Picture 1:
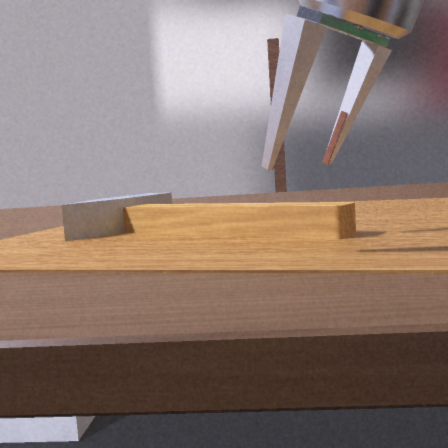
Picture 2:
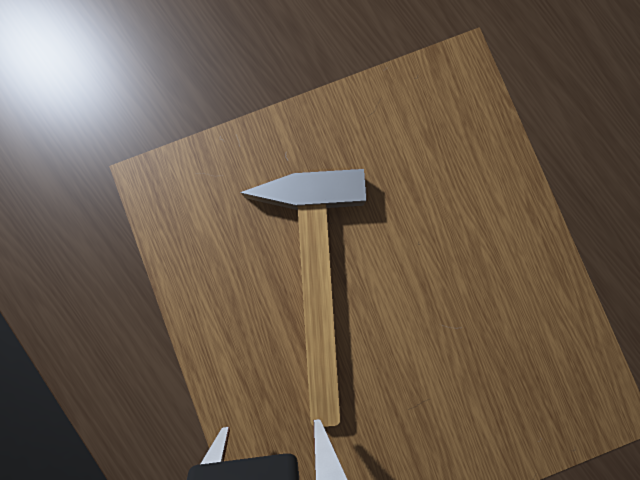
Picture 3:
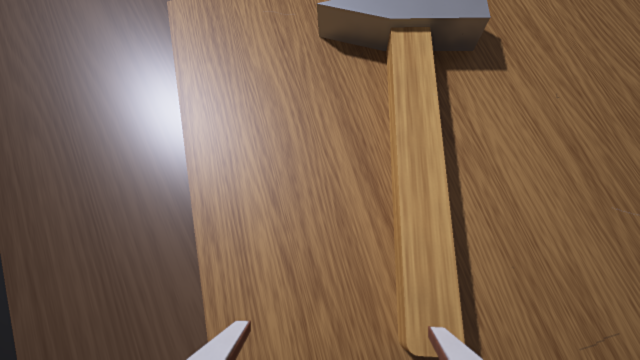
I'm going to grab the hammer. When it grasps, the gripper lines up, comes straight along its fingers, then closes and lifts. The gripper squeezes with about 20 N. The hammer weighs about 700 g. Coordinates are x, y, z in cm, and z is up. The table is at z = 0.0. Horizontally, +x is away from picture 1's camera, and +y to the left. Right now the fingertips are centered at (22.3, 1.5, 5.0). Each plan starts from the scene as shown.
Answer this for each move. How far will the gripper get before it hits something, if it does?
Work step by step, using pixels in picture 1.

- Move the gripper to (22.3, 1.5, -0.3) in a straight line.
Path of the gripper's tip: (299, 166) to (303, 251)
Height above the table: 5.0 cm to -0.3 cm
After 2.8 cm, a finger hits the hammer at (329, 206).
Answer: About 2.8 cm

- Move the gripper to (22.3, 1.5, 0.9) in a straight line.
Path of the gripper's tip: (299, 166) to (302, 232)
Height above the table: 5.0 cm to 0.9 cm
After 2.8 cm, a finger hits the hammer at (329, 205).
Answer: About 2.8 cm

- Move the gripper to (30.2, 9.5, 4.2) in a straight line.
Path of the gripper's tip: (299, 166) to (179, 182)
Height above the table: 5.0 cm to 4.2 cm
Nothing is in the way.
Answer: All the way

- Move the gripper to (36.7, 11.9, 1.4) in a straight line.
Path of the gripper's tip: (299, 166) to (160, 214)
Height above the table: 5.0 cm to 1.4 cm
Nothing is in the way.
Answer: All the way

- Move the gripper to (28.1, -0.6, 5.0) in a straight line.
Path of the gripper's tip: (299, 166) to (318, 163)
Height above the table: 5.0 cm to 5.0 cm
Nothing is in the way.
Answer: All the way
